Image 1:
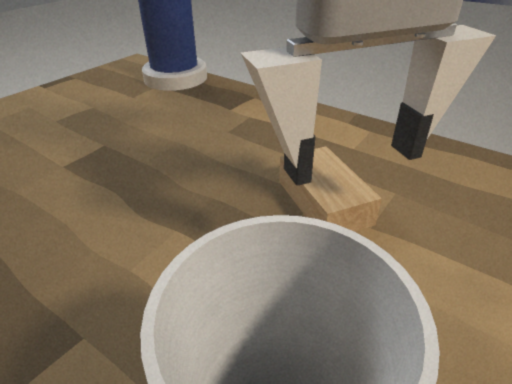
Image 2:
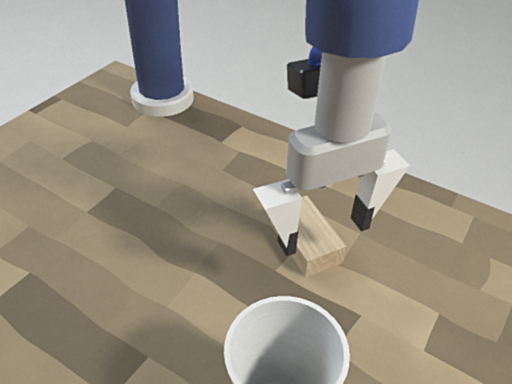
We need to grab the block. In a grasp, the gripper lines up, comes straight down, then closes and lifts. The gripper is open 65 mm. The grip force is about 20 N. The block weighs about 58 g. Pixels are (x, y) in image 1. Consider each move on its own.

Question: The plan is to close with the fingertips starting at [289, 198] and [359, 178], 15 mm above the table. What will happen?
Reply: It's held firmly, and lifts cleanly.

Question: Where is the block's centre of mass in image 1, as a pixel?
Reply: [325, 189]

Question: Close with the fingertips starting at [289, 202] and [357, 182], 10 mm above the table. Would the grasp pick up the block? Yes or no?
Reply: Yes

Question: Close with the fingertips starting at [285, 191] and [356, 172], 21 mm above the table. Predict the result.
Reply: It's held firmly, and lifts cleanly.

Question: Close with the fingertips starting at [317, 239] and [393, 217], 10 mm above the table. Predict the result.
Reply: It's held firmly, and lifts cleanly.

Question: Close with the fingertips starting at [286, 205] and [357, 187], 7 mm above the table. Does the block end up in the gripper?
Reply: Yes

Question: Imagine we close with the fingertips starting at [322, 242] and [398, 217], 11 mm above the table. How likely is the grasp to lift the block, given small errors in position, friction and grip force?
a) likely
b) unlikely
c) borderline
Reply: b

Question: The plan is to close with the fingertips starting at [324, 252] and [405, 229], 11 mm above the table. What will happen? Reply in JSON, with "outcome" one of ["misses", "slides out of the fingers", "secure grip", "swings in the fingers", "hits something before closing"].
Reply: {"outcome": "misses"}

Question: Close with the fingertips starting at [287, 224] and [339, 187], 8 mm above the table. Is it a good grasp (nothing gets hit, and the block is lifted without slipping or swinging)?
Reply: No.

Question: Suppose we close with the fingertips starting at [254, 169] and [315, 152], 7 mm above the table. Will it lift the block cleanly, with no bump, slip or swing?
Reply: No.

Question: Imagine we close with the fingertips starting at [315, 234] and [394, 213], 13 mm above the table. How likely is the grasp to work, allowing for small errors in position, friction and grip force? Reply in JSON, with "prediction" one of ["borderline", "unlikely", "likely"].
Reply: {"prediction": "likely"}
